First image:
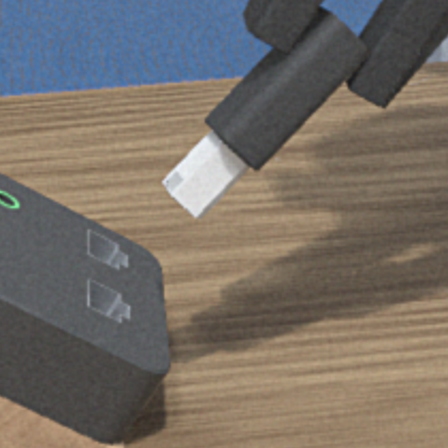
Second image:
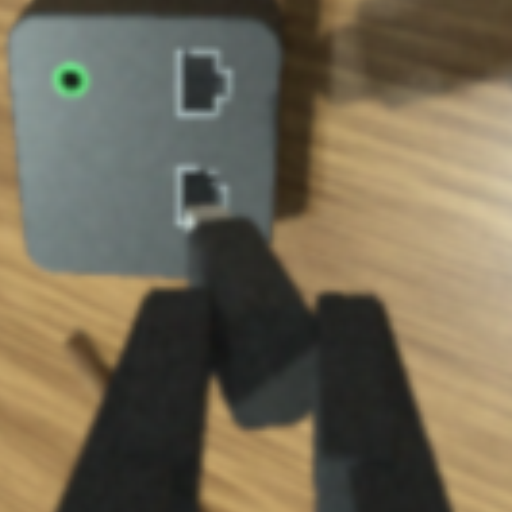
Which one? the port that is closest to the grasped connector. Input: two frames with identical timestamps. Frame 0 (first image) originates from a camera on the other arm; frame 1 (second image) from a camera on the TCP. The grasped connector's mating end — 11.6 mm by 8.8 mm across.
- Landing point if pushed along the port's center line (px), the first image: x=117, y=293
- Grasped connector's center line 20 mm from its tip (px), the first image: x=246, y=128
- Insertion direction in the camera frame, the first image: [-0.53, 0.79, 0.29]
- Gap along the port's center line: 24.2 mm
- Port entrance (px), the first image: x=104, y=300
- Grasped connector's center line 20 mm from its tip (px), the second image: x=229, y=283
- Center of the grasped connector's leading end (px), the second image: x=205, y=237
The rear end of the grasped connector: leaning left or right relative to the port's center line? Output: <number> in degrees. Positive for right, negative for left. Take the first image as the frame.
11
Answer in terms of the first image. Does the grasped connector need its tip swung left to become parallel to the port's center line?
No
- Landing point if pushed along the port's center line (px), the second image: x=213, y=170
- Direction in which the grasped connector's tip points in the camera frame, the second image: [-0.19, -0.42, 0.89]
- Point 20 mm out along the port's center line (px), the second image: x=188, y=253
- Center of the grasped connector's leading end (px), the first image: x=178, y=200
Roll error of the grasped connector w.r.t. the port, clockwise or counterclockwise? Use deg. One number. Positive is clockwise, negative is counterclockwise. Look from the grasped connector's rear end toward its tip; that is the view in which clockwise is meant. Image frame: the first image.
-1
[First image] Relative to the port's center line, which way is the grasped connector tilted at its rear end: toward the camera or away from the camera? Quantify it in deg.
14 degrees away
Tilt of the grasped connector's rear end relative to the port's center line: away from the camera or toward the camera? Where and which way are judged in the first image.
Away
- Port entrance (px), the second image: x=196, y=197
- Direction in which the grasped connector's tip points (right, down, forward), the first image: [-0.69, 0.72, 0.03]
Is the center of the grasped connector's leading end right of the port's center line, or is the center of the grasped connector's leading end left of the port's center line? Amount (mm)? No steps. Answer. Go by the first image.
1.5 mm right
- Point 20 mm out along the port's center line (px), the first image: x=154, y=221
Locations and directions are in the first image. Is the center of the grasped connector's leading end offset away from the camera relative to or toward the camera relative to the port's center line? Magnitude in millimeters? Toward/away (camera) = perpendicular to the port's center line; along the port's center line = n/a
6.8 mm away
